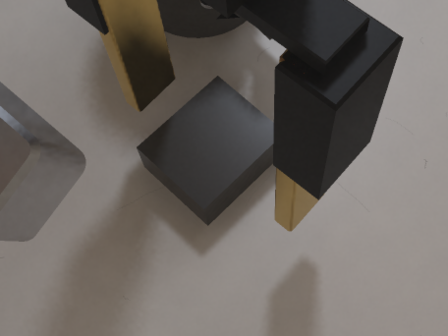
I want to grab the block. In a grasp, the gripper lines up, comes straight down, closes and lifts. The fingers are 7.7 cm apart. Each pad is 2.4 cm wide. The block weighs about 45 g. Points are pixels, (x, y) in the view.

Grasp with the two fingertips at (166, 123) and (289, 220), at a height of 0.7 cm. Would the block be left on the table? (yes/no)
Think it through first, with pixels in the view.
Way in: clear.
The fingers overlap it by 1.5 cm from their tips.
Width at the pads: 4.3 cm
Once gripped, the pads press on it head-on.
Weight: about 45 g
Center of mass: (212, 150), 0.3 cm horizontally from the middle of where it's gripped
The pads can hold that.
Answer: no
